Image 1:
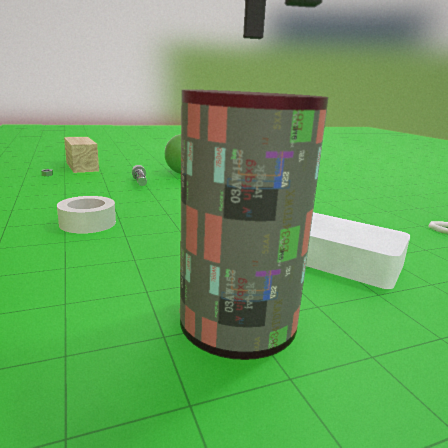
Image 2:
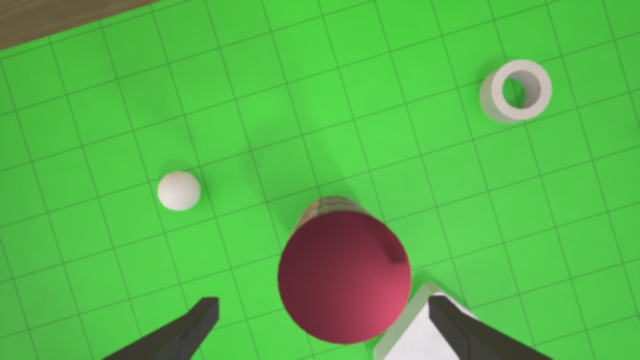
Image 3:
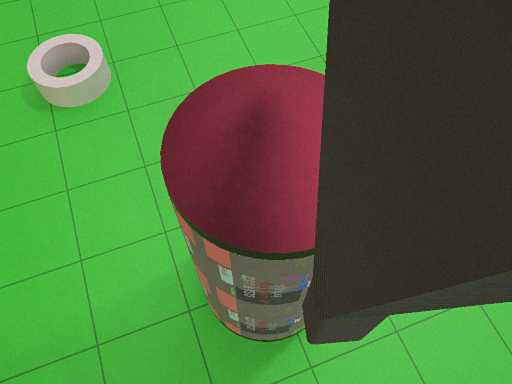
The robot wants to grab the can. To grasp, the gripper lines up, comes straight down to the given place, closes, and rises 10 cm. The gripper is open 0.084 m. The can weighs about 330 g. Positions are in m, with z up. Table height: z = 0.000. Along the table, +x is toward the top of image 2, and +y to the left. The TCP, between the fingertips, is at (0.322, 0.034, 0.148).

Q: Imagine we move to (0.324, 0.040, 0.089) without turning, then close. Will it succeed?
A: No

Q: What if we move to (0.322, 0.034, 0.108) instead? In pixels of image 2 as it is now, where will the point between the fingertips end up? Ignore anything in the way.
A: (323, 275)

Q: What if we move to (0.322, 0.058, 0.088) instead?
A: (282, 264)

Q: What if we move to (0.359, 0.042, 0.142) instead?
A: (304, 214)
